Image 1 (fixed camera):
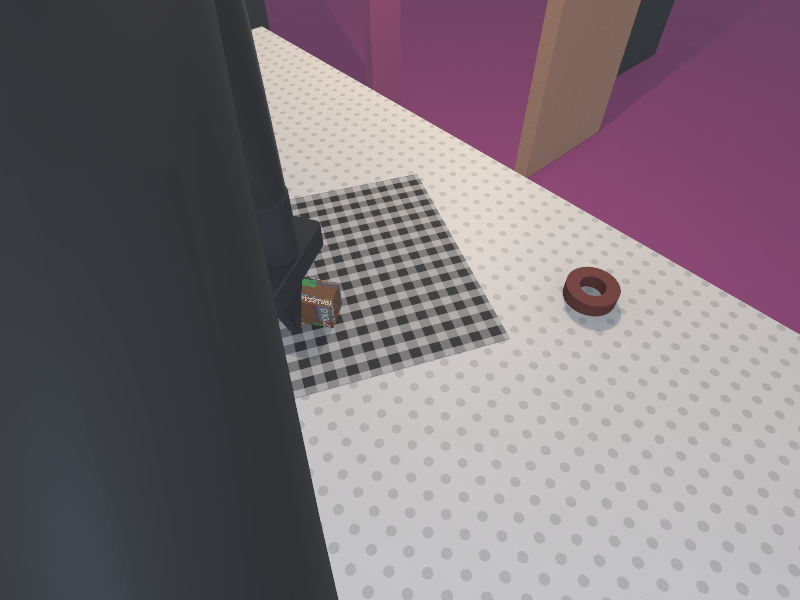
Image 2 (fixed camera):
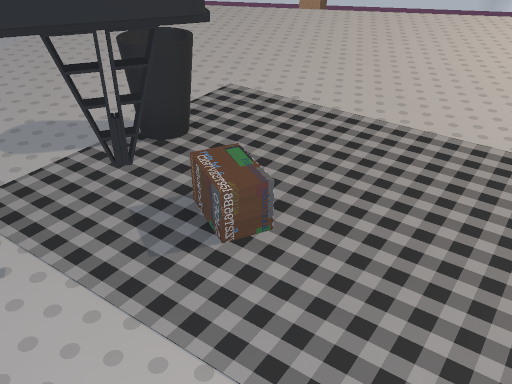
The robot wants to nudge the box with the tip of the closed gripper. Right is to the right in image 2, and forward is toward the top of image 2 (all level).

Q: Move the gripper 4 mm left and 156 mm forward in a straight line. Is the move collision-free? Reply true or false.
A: false
